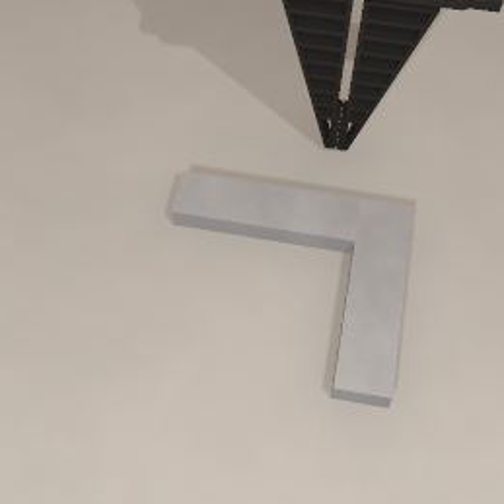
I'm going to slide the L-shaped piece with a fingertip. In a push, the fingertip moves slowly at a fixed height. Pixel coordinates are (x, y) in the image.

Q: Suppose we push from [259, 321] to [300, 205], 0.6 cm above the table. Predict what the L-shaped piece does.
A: It slides, and turns clockwise by about 10° (seen from above).
